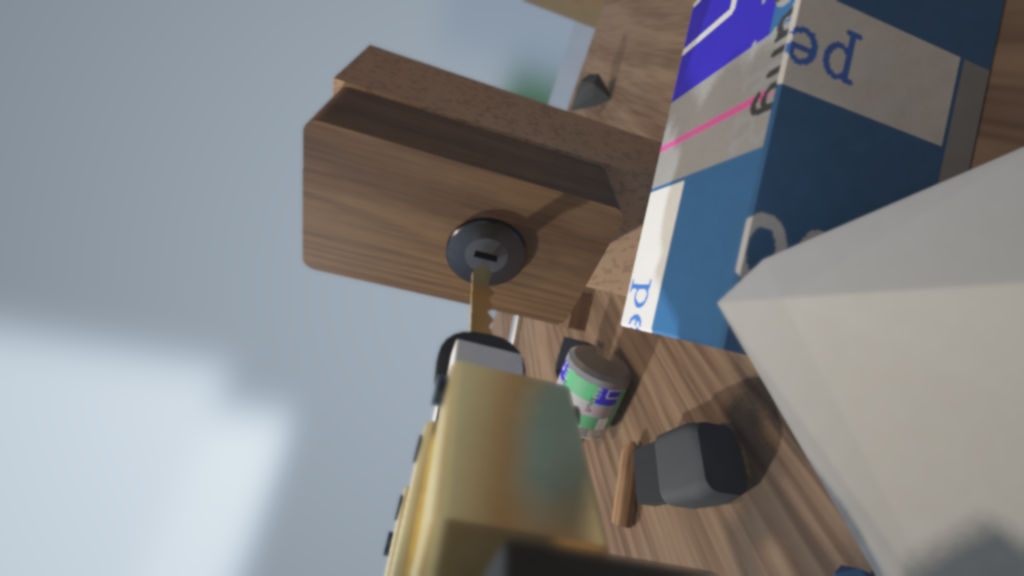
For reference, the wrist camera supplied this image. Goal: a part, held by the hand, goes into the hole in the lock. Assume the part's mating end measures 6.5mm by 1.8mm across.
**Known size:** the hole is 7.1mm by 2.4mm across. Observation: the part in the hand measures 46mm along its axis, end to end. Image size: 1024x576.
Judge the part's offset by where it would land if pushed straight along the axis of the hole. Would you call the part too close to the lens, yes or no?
No
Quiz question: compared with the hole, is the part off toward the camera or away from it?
Away from it
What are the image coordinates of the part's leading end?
(483, 267)
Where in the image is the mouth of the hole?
(486, 256)
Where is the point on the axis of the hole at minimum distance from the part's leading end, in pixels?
(485, 260)
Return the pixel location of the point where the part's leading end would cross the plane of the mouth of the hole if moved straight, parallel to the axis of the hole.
(483, 262)
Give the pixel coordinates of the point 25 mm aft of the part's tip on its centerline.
(481, 337)
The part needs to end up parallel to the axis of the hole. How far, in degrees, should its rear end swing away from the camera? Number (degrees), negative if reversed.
-7
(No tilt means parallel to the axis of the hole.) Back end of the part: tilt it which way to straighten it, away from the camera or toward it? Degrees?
Toward the camera, 7°
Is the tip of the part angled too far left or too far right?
Too far left
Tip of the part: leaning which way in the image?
Left
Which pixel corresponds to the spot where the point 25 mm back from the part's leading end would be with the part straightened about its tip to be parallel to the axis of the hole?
(479, 329)
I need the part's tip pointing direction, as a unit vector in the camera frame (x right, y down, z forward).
[-0.03, -0.75, 0.66]
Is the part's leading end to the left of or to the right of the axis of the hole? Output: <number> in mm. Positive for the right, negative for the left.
-0.5
